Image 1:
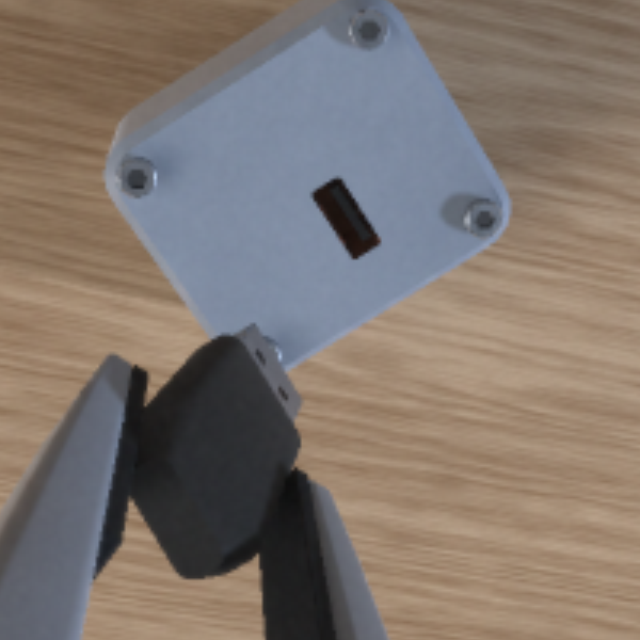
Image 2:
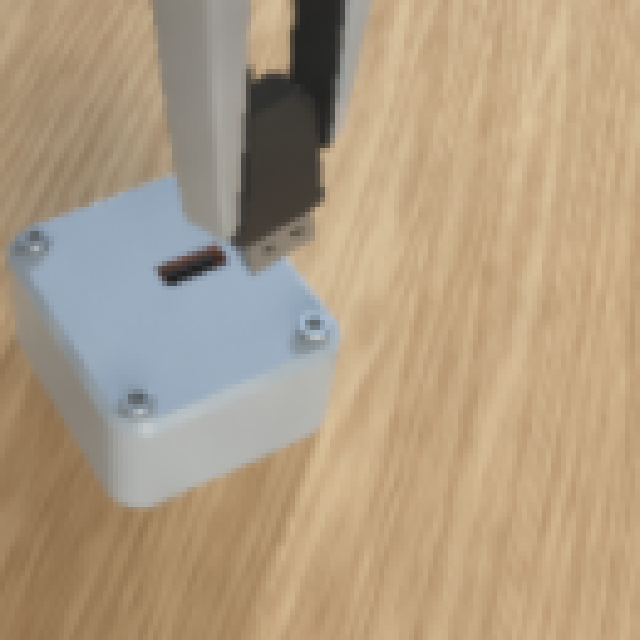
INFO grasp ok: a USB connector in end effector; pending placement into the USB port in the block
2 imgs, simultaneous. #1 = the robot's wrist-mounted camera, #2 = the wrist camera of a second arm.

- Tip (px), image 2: [277, 246]
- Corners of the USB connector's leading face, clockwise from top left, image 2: [237, 255], [301, 217], [317, 238], [252, 276]
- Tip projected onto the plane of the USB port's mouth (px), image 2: [266, 332]
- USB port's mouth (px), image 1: [346, 218]

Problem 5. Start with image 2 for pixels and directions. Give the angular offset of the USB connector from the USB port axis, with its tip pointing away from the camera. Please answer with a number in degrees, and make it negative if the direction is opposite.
+16

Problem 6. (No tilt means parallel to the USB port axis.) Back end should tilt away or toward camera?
away

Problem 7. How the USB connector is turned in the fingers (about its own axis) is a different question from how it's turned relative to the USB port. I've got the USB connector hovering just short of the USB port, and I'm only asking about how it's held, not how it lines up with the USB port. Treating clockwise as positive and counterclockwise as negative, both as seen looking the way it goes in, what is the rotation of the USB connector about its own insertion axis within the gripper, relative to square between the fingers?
21°
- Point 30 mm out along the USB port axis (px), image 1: [386, 294]

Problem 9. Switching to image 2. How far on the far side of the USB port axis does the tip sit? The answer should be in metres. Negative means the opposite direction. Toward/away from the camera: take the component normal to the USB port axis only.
-0.0135

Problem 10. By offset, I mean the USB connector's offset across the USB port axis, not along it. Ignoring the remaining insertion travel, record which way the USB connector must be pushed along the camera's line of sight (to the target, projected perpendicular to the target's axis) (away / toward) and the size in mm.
Away, 13.5 mm
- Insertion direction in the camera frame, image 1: [-0.07, -0.21, 0.97]

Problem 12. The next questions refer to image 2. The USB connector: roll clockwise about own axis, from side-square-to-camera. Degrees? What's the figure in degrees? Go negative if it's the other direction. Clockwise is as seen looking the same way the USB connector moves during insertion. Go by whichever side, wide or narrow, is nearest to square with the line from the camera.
-24

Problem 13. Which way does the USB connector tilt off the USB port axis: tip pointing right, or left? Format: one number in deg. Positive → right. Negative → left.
+8
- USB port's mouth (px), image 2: [192, 265]
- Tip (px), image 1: [265, 370]
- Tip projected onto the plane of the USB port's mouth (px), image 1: [253, 305]

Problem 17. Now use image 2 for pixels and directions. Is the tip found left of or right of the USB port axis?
Right

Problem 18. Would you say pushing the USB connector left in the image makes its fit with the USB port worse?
No
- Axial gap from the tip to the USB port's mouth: 0.0217 m
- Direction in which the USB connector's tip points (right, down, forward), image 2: [0.16, 0.42, 0.89]

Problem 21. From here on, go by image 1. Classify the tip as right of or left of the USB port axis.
Left

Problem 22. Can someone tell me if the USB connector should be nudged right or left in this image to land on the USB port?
It should be nudged right.
